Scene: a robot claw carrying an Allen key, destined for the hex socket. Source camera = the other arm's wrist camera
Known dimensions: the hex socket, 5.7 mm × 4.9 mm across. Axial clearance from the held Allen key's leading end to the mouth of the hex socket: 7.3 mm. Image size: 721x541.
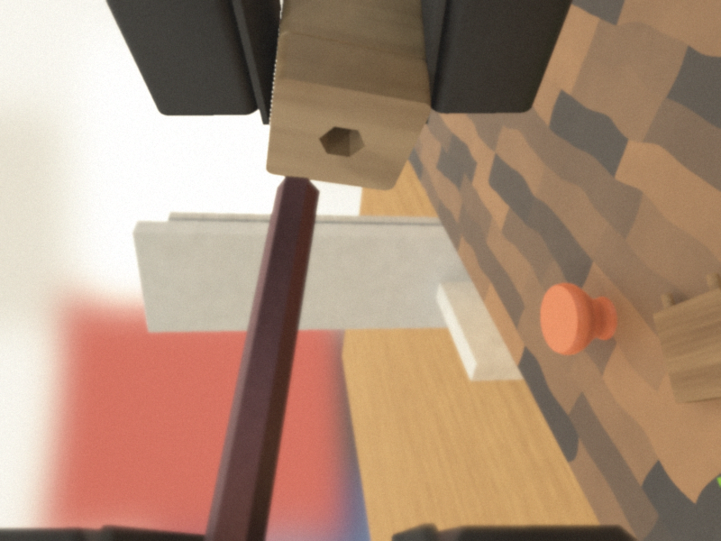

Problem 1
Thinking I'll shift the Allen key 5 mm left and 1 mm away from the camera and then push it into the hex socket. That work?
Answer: Not yet. That move goes the wrong way. Swing the Allen key's tail end 5° right, pivoting on its tip. Turn it 12° clockwise, as seen from its tail end. Move the Allen key 5 mm right and 1 mm away from the camera. Then push it straight in.
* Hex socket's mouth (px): [342, 142]
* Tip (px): [298, 187]
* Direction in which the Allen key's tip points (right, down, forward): [0.09, -0.88, 0.47]
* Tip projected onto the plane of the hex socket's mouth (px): [301, 136]
